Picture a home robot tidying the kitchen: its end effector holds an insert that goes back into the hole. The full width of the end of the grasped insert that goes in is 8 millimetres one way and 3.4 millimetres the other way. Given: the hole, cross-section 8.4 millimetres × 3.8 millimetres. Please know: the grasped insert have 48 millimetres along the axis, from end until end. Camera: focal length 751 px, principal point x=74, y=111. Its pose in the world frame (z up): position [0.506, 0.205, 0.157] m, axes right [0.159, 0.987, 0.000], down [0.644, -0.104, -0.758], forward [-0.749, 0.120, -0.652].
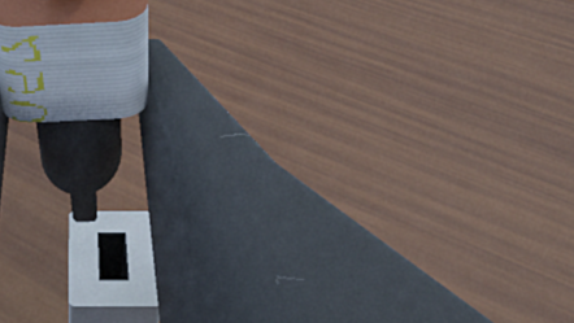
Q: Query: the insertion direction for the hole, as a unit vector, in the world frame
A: [0.00, 0.00, -1.00]
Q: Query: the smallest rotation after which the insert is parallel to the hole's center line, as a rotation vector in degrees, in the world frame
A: [-4, 1, 0]
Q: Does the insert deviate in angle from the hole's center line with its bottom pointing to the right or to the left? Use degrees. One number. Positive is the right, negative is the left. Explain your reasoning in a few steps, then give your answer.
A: Bottom at x=85, y=206
30 mm back along its center line: x=71, y=25
If it were straight, that would be at x=88, y=25
The difference has a component of 16.9 px to the left
At about 8.91 px/mm, that's 16.9 / 8.91 = 1.9 mm
Its upper end leans asin(1.9 / 30) = 4° that way, so its bottom points to the right
Answer: +4
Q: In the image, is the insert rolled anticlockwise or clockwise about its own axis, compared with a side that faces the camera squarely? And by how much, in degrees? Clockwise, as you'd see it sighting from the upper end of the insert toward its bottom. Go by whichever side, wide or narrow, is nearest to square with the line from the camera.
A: 3° clockwise
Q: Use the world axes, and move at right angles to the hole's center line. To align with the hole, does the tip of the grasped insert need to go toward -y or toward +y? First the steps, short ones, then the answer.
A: Move to the right ≈ 4.1 mm, along [0.21, 0.98, 0.00]
Move away from the viewer ≈ 0.2 mm, along [-0.98, 0.21, 0.00]
y: 4.1 × 0.98 + 0.2 × 0.21 = 4.1 mm
Answer: +y
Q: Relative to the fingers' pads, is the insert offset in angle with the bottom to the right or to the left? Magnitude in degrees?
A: 4° right
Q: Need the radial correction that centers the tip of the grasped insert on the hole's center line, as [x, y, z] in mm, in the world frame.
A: [0.7, 4.1, 0.0]
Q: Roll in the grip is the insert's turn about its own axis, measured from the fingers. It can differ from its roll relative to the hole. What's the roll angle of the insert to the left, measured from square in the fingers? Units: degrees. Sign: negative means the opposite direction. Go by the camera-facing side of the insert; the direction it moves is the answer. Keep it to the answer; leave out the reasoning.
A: 0
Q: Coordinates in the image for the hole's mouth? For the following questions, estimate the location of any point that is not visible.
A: x=112, y=255
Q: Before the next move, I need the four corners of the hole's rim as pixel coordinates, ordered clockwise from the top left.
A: x=99, y=233, x=124, y=233, x=127, y=279, x=100, y=279
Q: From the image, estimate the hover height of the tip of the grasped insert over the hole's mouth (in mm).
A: 10.8
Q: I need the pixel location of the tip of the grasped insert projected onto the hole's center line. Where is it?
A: x=115, y=206
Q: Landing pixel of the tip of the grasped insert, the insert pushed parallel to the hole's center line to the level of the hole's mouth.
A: x=84, y=255
